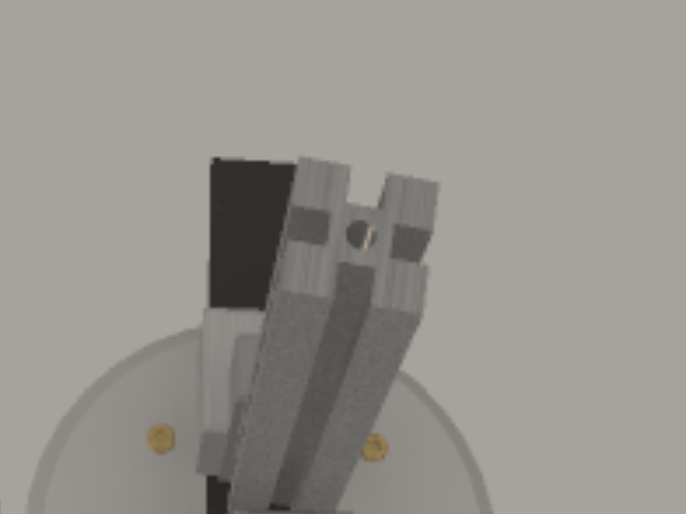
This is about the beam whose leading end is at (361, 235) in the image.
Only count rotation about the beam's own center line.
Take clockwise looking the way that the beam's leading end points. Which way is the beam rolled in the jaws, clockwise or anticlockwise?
Anticlockwise

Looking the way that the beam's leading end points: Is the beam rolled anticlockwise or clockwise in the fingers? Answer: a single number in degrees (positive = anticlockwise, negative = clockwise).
7

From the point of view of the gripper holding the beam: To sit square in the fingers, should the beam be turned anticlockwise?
No
